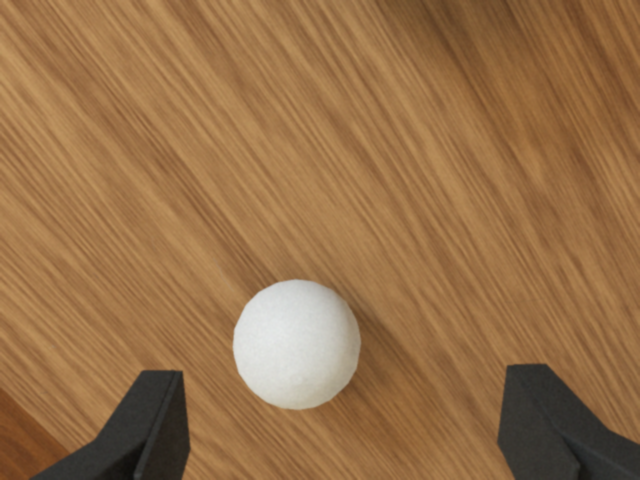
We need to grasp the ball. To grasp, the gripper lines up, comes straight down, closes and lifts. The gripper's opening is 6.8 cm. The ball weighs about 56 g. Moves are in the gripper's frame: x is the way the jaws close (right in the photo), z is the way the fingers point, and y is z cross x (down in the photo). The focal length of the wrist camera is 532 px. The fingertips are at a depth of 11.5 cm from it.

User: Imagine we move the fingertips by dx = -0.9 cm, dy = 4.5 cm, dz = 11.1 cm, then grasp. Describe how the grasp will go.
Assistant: It's held firmly, and lifts cleanly.

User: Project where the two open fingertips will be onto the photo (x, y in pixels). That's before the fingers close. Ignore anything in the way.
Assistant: [227, 337] and [382, 335]

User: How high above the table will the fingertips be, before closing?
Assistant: 3.0 cm
